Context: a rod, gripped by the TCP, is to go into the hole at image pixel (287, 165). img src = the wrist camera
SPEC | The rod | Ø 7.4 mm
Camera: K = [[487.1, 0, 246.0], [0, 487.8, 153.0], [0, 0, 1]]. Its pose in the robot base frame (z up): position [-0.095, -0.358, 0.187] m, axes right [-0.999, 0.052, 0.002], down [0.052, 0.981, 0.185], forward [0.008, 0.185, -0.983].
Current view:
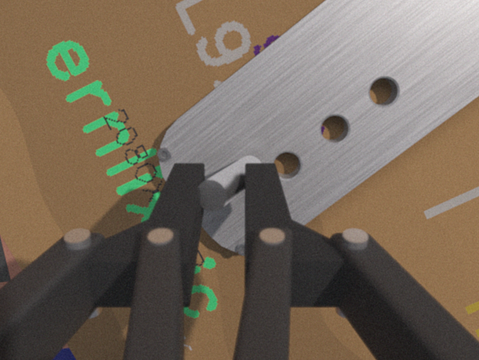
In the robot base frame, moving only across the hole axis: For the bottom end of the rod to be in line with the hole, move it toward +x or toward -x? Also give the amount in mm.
-x, 11 mm
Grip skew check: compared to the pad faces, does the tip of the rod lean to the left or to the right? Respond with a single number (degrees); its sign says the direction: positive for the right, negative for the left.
17
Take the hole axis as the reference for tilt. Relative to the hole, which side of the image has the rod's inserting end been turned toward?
Right
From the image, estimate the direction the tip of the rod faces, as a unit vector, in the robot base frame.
[-0.30, 0.02, -0.95]
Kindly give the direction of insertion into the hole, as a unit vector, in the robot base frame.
[0.00, 0.00, -1.00]
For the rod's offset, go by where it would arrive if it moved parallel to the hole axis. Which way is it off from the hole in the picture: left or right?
Left
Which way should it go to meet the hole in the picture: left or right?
Right
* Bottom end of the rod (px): (250, 168)
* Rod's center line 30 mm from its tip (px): (211, 195)
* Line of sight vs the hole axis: 13°
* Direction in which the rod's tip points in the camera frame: [0.30, -0.18, 0.94]
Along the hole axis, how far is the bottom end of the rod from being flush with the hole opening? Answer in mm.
Unclear when looking along the axis: roughly 2 to 18 mm. A look from the side would settle it.
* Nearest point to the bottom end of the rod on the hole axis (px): (288, 169)
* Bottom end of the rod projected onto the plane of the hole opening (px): (250, 165)
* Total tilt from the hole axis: 18°
